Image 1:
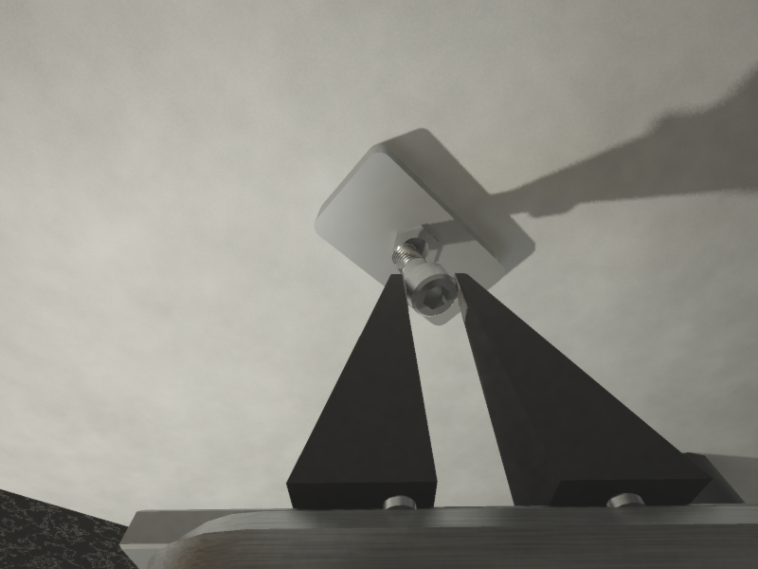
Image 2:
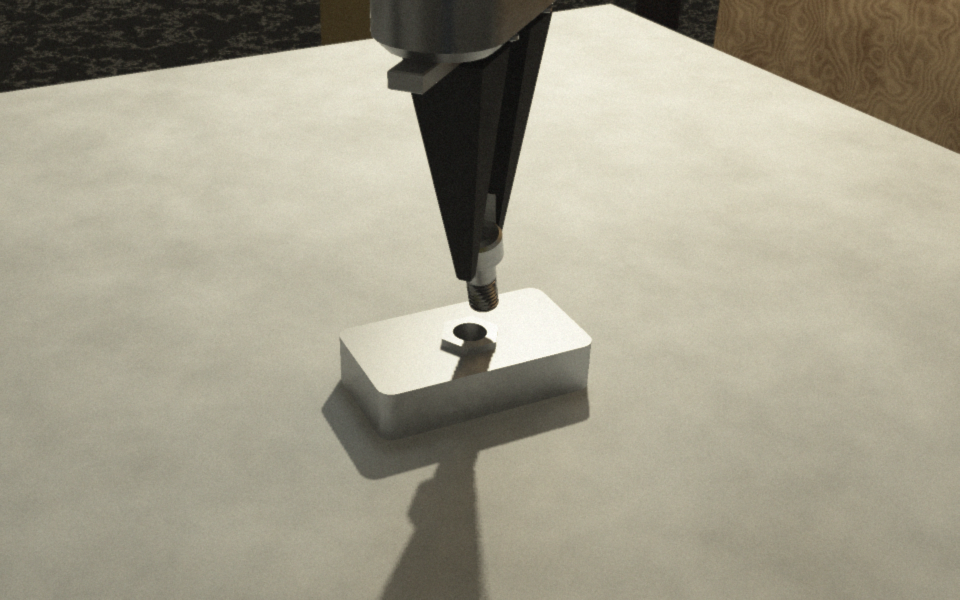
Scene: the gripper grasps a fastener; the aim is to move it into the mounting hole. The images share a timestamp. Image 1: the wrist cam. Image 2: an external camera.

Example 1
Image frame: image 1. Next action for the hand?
Swing the fastener's rear end 15° to the left and 4° toward the viewer, pivoting on its leading end. Move the fastener 0.53 cm to the right and 0.42 cm away from the viewer. Then slide it straight in.
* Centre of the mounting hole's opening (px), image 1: [414, 250]
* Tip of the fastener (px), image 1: [404, 254]
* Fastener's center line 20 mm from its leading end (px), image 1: [420, 276]
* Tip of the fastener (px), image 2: [483, 302]
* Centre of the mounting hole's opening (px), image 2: [470, 331]
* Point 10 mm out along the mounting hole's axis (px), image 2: [470, 309]
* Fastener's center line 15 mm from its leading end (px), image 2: [481, 274]
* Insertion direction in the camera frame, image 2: [-0.03, 0.86, 0.51]
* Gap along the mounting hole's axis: 1.06 cm
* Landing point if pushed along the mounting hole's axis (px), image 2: [482, 325]
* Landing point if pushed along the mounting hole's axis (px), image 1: [402, 244]
